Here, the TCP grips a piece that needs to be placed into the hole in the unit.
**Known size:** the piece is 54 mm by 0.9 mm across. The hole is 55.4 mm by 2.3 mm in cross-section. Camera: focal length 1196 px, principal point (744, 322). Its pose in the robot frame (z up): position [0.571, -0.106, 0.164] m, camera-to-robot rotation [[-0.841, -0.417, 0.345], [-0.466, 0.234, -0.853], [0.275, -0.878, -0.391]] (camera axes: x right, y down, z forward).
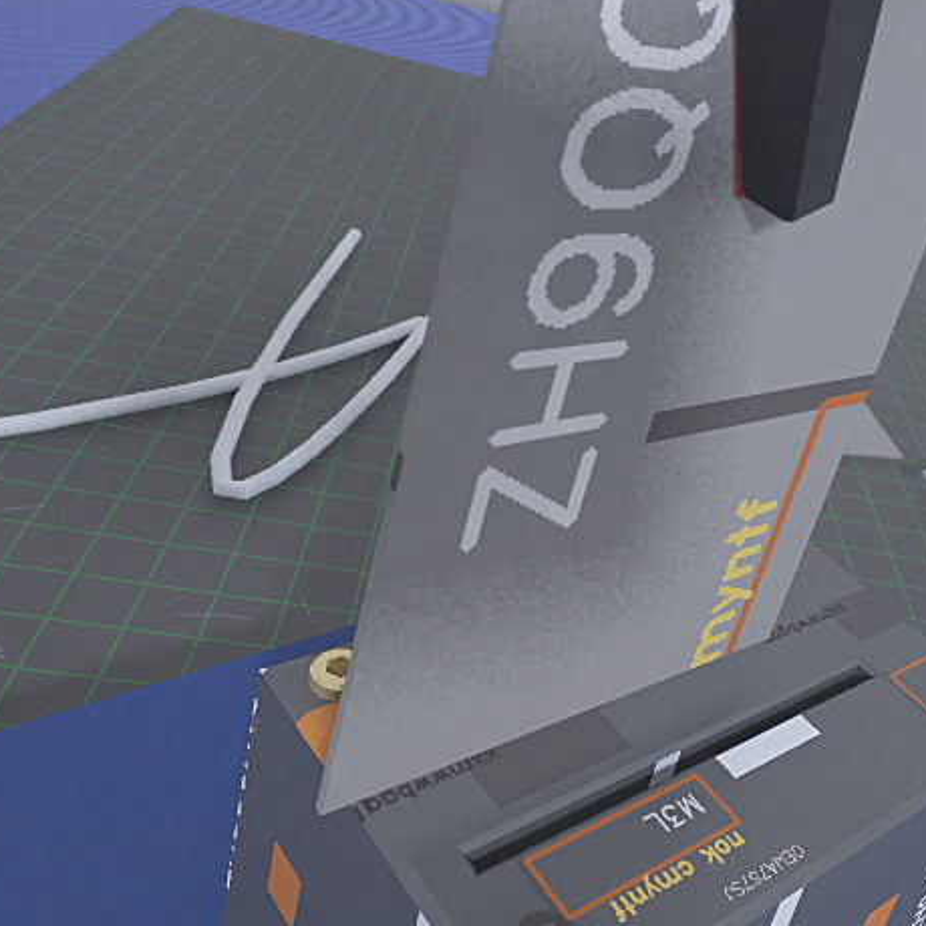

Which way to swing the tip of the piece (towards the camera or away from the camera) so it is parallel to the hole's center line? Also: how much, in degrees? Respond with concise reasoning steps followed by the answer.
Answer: Tip at (579, 710)
50 mm back along its center line: (731, 252)
If it were straight, that would be at (714, 249)
The difference has a component of 2.3 px away from the camera
At about 4.27 px/mm, that's 2.3 / 4.27 = 0.5 mm
Its top leans asin(0.5 / 50) = 1° that way, so its tip points towards the camera
=> 1° away

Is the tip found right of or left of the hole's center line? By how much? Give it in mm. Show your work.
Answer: Tip at (579, 710), hole at (701, 747)
Gap along the axis ≈ 5.1 mm
Pushed straight in, it lands at (567, 749)
Its miss has a component of 126.3 px left
Scale that way ≈ 9.84 px/mm
Offset = 126.3 / 9.84 = 12.8 mm
=> 12.8 mm left

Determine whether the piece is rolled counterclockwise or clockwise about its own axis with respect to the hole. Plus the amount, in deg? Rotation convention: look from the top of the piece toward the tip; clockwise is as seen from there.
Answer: 0°

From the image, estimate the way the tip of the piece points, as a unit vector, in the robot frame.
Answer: [0.02, 0.02, -1.00]

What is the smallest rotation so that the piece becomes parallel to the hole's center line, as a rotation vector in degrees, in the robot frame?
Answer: [-1, 1, 0]

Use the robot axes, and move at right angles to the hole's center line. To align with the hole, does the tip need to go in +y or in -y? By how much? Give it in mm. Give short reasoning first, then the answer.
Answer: Move right ≈ 12.8 mm, along [-0.94, -0.35, 0.00]
Move away from the camera ≈ 6.1 mm, along [0.35, -0.94, 0.00]
y: 12.8 × -0.35 + 6.1 × -0.94 = -10.2 mm
=> 10.2 mm -y

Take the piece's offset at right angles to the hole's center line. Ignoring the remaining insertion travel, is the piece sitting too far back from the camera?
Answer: No.

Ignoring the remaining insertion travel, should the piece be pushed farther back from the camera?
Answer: Yes.

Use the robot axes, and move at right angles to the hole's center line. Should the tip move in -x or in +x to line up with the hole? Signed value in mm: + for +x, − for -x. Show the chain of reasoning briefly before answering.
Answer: Move right ≈ 12.8 mm, along [-0.94, -0.35, 0.00]
Move away from the camera ≈ 6.1 mm, along [0.35, -0.94, 0.00]
x: 12.8 × -0.94 + 6.1 × 0.35 = -9.9 mm
=> -9.9

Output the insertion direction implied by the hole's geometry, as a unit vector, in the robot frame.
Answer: [0.00, 0.00, -1.00]
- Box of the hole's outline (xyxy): [466, 660, 873, 867]
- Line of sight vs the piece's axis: 48°
